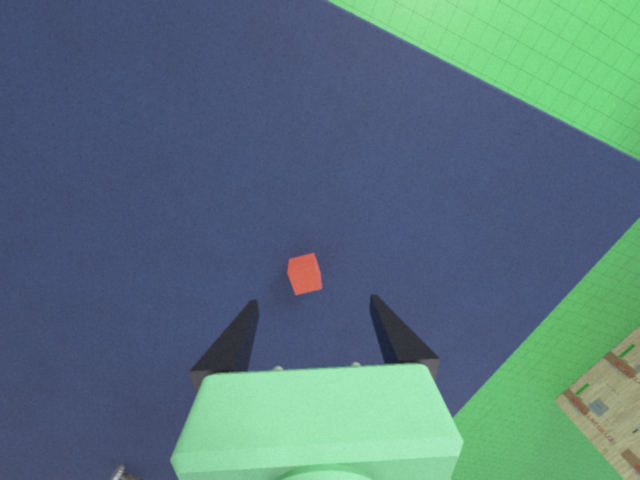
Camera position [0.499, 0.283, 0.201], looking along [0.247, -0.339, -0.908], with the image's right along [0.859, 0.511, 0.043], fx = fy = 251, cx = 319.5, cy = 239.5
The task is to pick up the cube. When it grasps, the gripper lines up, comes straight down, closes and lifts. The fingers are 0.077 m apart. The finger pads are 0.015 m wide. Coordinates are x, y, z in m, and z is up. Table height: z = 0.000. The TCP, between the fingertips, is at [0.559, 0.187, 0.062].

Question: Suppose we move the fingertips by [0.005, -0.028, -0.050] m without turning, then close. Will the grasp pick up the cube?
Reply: No.
